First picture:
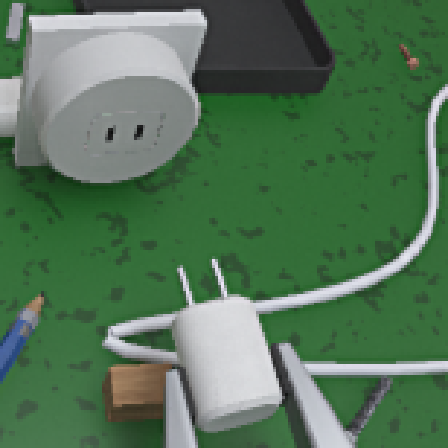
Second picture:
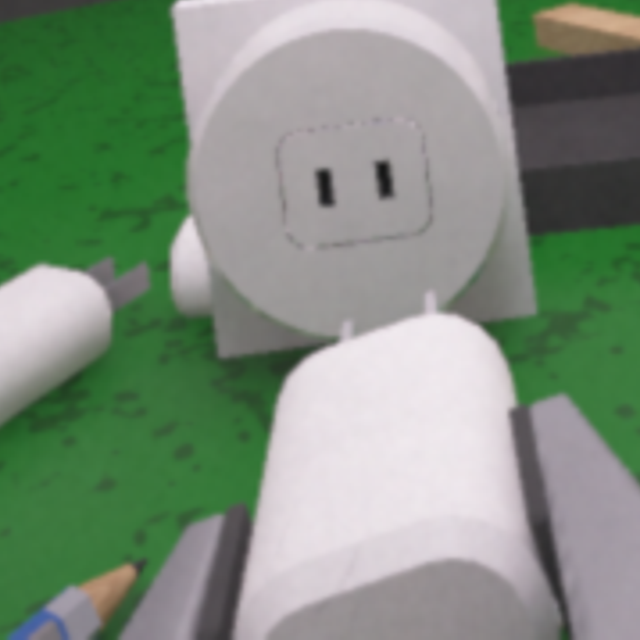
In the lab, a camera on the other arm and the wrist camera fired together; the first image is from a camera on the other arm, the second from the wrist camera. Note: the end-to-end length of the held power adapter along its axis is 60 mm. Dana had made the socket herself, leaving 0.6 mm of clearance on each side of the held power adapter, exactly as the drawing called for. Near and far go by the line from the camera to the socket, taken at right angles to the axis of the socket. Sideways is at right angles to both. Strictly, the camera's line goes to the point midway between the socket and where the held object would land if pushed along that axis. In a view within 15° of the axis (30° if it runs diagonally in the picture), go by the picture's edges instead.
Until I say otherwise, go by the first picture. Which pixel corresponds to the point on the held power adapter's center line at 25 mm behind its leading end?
[214, 326]

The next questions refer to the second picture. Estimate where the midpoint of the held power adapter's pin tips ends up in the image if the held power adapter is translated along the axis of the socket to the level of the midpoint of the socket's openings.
[393, 157]

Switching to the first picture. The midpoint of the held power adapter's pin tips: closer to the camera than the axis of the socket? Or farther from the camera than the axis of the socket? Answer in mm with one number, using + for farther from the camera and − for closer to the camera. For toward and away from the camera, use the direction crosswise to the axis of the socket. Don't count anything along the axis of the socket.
-0.3

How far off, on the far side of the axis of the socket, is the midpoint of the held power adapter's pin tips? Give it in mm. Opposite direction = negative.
-0.3

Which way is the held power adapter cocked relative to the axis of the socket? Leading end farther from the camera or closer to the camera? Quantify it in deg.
0°

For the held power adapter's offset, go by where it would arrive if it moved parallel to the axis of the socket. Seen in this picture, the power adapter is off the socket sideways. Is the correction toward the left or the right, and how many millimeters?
Toward the left, 9.9 mm

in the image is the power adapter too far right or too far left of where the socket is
too far right

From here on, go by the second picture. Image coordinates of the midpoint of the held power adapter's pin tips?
[395, 325]

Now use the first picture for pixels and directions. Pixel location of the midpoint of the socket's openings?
[124, 133]

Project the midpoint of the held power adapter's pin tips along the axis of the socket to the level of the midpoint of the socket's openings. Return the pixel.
[146, 124]

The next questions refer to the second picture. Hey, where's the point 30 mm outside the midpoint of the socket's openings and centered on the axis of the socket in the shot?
[349, 243]

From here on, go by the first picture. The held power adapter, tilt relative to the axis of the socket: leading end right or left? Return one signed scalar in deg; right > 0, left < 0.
+1

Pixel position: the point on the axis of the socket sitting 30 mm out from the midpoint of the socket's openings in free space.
[143, 188]

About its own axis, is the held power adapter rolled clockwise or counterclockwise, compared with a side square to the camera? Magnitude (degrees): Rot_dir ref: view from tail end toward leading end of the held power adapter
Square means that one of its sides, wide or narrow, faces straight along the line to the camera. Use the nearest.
Unclear from this view: probably between 38° clockwise and 6° clockwise. I'd look again from closer, or from another side.

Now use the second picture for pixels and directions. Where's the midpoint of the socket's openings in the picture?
[354, 183]

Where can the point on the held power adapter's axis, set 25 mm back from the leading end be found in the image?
[395, 429]

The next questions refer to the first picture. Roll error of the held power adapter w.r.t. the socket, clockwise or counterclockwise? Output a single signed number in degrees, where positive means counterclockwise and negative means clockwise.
+12

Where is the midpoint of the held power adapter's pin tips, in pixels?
[196, 266]
